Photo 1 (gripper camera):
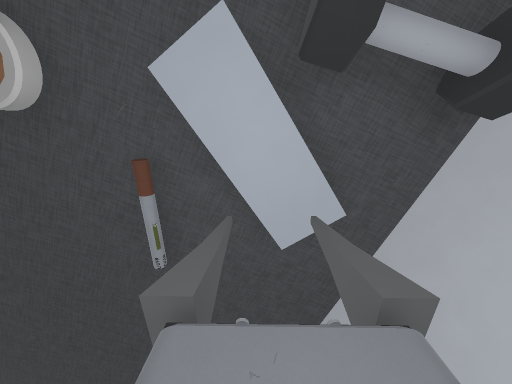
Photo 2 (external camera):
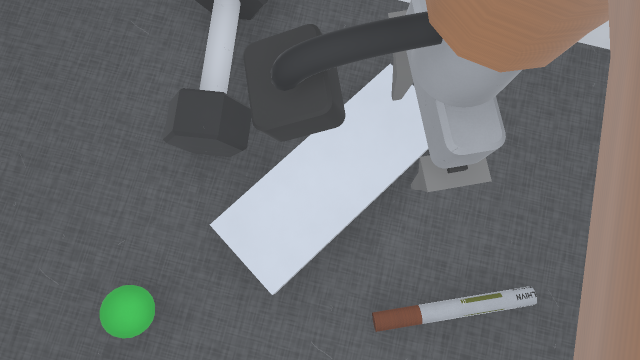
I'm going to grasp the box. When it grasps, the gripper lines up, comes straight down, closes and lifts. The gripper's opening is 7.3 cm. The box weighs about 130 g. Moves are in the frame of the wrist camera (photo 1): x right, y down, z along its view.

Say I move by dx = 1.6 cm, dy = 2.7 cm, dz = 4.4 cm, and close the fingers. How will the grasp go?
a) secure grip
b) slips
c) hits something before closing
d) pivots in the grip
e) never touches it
b

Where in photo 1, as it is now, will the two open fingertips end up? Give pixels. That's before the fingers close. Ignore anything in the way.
(250, 236) and (313, 237)

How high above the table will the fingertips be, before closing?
2.0 cm
